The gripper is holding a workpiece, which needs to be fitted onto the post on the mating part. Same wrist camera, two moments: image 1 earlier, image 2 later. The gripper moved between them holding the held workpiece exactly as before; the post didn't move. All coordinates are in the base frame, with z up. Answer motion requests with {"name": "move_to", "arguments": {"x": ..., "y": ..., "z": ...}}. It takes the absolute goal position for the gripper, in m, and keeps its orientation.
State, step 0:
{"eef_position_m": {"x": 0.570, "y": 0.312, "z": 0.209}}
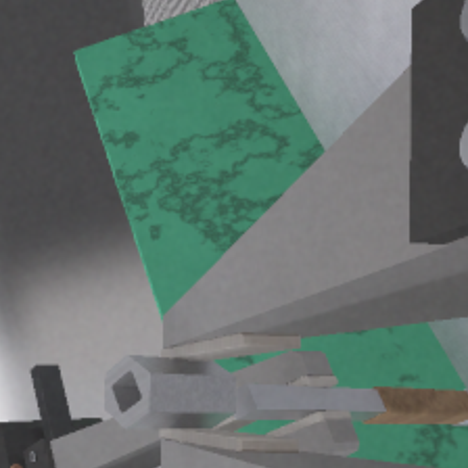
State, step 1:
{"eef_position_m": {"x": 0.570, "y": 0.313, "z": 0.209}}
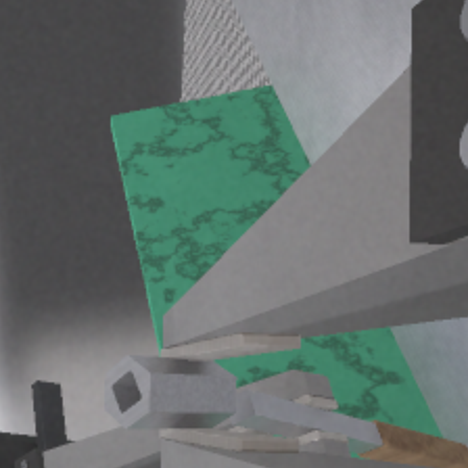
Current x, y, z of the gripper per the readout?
{"x": 0.570, "y": 0.313, "z": 0.209}
